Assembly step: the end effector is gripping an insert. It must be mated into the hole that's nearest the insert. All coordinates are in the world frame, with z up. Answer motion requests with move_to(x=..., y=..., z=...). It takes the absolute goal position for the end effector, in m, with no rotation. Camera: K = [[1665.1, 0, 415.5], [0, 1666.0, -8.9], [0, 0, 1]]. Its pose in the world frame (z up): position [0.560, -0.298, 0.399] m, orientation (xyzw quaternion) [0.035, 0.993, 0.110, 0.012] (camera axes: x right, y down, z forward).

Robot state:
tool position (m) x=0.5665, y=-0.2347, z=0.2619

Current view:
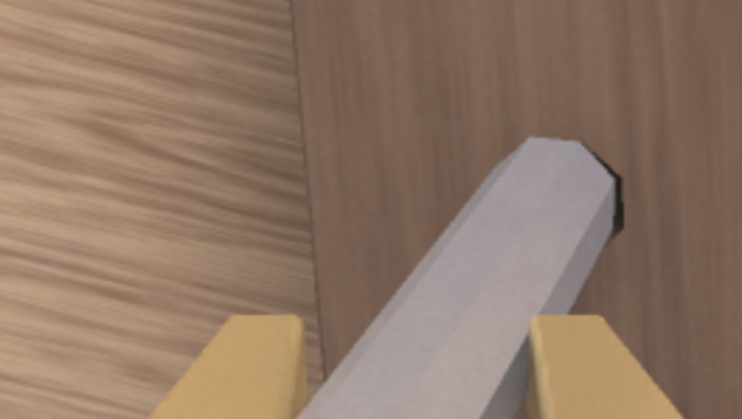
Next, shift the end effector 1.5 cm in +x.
move_to(x=0.5815, y=-0.2347, z=0.2619)
